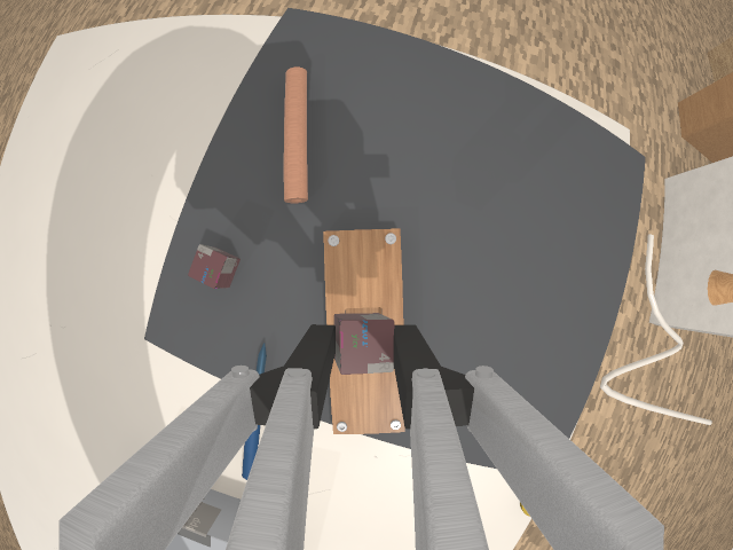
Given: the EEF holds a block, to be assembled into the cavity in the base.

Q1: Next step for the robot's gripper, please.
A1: Swing the block's tail end 11° to the left, pivoting on its leading end. Twist it 2° anticlockwise, as seen from its tail end. Shift the block 3 mm to the right and 2 mm toward the bottom of the picture. Then slide it straight in.
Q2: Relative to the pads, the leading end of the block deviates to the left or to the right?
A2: left
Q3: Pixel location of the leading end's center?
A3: (357, 336)
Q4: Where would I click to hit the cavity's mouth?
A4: (364, 326)
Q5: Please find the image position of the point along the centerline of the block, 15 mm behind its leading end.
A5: (364, 343)
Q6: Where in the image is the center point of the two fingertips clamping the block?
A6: (363, 338)
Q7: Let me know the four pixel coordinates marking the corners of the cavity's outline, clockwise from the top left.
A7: (344, 308), (382, 307), (383, 344), (346, 345)
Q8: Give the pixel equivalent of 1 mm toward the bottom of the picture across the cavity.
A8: 1.8
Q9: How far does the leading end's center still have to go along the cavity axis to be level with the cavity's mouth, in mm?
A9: Unclear when looking along the axis: probably 41 to 61 mm. A side view would help.
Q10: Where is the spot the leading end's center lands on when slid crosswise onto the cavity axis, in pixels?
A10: (364, 342)
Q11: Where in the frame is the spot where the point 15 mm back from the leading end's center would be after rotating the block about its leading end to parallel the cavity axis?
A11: (356, 343)
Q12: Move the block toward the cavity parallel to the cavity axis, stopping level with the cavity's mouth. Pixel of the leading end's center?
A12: (358, 322)
